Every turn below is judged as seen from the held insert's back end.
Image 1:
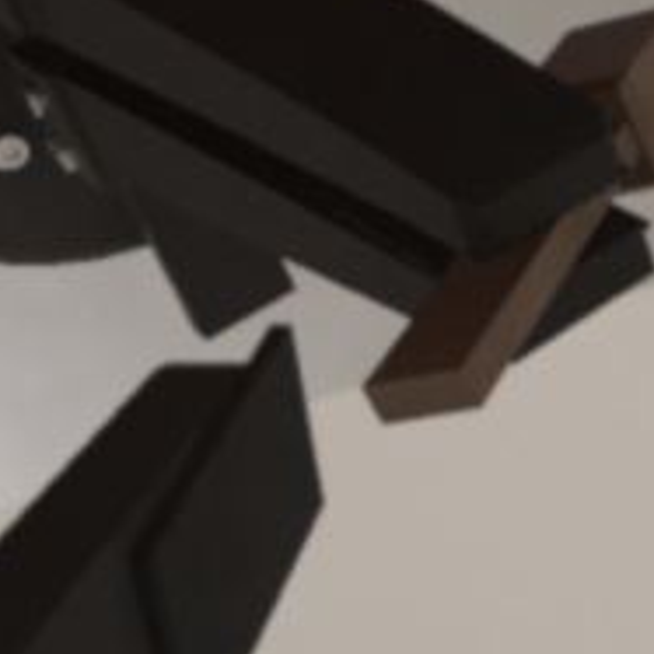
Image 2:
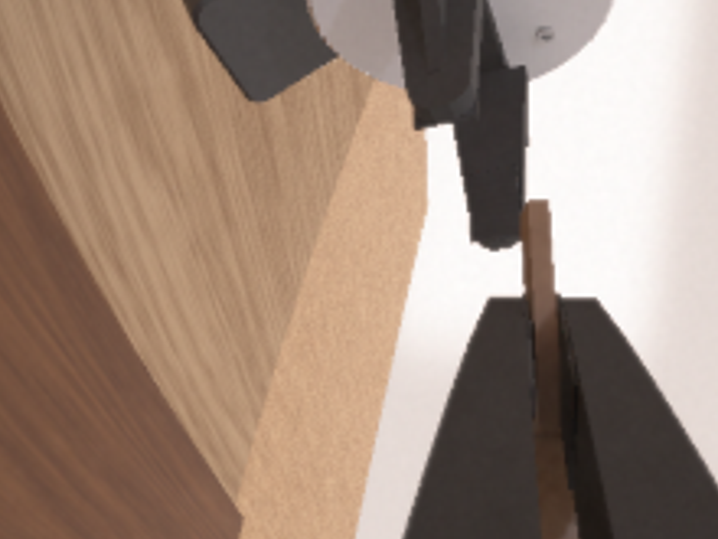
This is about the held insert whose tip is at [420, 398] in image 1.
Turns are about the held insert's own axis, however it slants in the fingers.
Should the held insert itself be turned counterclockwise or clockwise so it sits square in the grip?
Counterclockwise

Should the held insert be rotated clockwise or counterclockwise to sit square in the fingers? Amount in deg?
Counterclockwise, 8°
